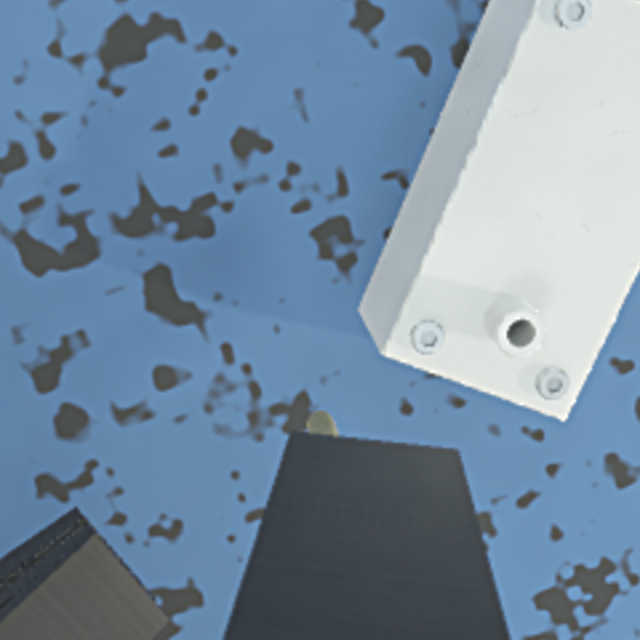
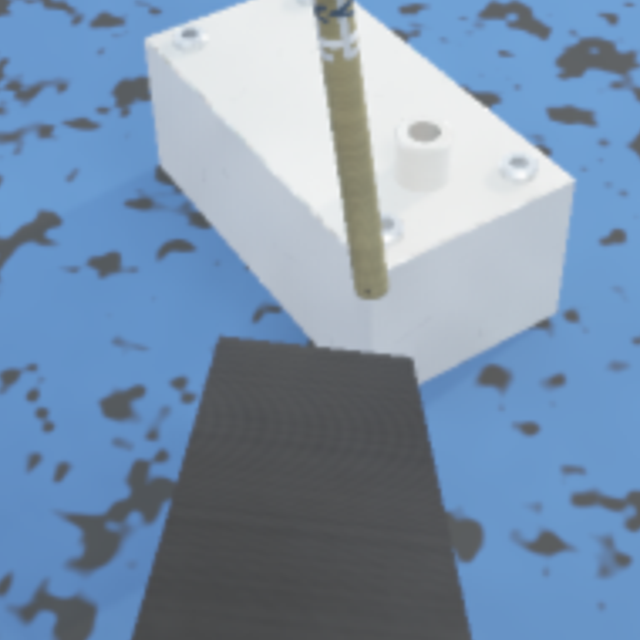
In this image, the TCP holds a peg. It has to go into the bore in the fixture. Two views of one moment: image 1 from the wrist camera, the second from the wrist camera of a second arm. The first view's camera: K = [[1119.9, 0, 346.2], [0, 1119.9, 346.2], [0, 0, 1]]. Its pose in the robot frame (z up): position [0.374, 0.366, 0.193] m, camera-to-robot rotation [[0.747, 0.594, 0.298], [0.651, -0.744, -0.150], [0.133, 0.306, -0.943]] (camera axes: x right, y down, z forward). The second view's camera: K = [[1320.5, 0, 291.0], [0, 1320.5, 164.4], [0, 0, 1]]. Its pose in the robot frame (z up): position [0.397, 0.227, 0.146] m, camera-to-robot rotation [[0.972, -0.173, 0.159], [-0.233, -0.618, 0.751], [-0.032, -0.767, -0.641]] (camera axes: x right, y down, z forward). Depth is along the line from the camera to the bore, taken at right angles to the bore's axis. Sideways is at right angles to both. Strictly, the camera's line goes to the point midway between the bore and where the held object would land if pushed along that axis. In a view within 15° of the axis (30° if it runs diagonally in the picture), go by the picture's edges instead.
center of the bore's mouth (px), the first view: (521, 333)
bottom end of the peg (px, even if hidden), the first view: (320, 422)
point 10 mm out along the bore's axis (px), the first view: (540, 353)
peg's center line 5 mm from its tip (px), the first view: (322, 431)
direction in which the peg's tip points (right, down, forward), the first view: [-0.11, -0.20, 0.97]
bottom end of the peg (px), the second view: (372, 291)
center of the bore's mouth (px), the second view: (423, 131)
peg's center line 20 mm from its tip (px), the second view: (353, 154)
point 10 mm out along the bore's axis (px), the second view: (426, 71)
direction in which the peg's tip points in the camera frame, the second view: [0.14, 0.79, 0.60]
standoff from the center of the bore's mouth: 2.6 mm
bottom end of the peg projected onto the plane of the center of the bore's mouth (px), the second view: (372, 307)
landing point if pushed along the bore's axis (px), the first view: (318, 416)

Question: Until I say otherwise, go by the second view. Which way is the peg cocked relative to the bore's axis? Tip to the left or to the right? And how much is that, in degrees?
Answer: 6 degrees right

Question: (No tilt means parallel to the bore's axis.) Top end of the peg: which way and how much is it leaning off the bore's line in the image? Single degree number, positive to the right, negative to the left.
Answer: -6°

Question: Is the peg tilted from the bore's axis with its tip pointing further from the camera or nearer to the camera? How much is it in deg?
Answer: 2 degrees nearer

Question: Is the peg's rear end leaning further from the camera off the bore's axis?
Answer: yes

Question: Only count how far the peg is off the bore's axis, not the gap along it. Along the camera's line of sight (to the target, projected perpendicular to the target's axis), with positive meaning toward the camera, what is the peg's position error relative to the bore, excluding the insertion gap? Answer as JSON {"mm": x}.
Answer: {"mm": 33.2}

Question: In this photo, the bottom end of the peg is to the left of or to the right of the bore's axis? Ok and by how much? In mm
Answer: 5.8 mm left

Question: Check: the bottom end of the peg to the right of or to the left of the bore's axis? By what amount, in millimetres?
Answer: 5.8 mm left

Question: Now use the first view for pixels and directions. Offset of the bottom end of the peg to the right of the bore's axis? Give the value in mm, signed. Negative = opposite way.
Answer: -33.3

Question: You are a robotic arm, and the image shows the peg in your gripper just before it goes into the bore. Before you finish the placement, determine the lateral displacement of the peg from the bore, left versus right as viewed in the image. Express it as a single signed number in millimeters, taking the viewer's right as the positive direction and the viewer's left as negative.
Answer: -33.3 mm
